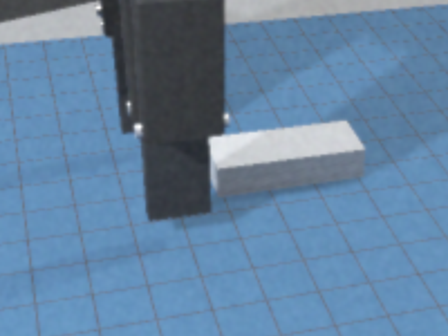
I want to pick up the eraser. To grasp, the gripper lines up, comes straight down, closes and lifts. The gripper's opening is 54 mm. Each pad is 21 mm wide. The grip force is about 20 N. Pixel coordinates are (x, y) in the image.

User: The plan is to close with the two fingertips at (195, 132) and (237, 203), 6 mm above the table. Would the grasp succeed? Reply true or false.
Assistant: true
